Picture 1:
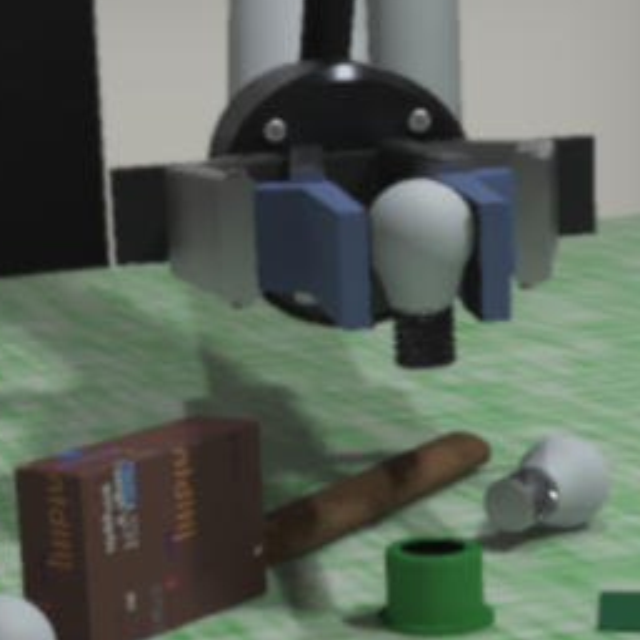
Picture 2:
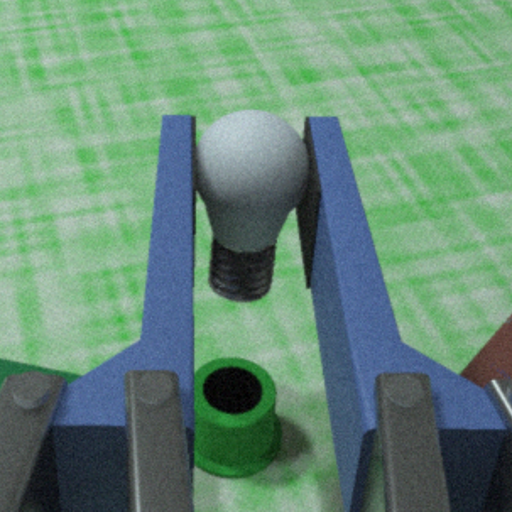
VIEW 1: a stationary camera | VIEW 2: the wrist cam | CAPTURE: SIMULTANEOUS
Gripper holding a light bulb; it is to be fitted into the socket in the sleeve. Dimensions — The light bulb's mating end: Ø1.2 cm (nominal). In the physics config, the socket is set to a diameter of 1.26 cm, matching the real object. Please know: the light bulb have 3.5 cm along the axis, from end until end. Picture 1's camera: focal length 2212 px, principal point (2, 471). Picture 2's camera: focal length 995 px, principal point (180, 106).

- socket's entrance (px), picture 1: (433, 547)
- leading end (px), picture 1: (425, 362)
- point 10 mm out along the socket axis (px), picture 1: (431, 496)
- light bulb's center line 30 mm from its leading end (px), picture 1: (417, 207)
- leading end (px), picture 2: (239, 284)
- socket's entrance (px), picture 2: (232, 389)
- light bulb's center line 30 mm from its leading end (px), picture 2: (253, 142)
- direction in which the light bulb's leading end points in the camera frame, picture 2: [-0.05, 0.89, 0.46]
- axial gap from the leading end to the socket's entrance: 3.49 cm
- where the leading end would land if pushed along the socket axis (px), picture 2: (232, 407)
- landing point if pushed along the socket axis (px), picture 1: (431, 541)

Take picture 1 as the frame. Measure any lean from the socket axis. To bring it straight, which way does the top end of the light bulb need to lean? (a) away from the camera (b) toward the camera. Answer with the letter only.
a

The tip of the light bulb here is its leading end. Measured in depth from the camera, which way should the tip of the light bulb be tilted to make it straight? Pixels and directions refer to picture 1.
Toward the camera

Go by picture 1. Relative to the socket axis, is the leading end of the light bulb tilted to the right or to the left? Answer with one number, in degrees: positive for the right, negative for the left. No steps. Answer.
1

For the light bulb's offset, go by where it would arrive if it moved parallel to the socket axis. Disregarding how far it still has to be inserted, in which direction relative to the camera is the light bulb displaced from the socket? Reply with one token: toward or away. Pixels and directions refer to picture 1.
away

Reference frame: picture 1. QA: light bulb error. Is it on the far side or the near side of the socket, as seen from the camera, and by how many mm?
Far side, 4.5 mm

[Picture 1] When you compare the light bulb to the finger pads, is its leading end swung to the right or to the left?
right
